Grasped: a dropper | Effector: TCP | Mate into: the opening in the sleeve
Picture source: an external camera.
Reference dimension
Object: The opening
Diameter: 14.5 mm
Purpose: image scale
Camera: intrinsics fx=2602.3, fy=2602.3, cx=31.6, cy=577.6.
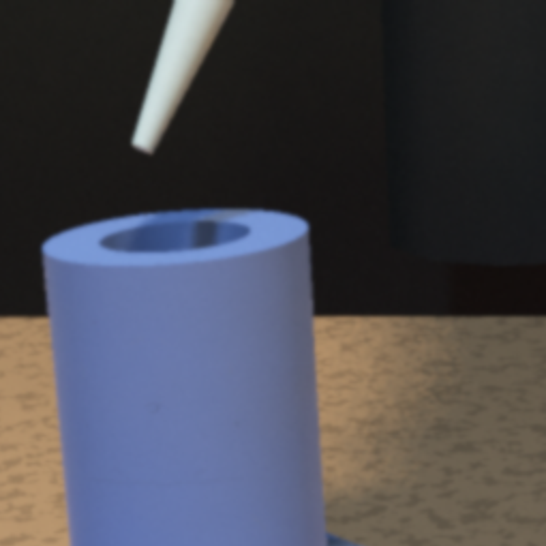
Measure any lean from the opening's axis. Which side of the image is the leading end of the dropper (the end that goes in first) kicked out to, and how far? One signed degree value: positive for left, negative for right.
26.9°

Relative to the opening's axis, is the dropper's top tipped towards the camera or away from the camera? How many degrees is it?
Away, 19.3 degrees

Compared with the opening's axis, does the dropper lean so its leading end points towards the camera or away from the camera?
Towards

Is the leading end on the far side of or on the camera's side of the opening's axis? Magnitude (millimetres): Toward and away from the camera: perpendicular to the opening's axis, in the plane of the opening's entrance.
Camera's side, 1.6 mm
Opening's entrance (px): (174, 236)
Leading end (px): (142, 148)
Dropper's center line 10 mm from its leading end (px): (183, 49)
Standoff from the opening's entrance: 8.9 mm
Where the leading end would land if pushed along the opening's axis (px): (149, 241)
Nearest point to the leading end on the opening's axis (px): (167, 143)
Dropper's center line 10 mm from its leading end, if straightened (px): (133, 40)
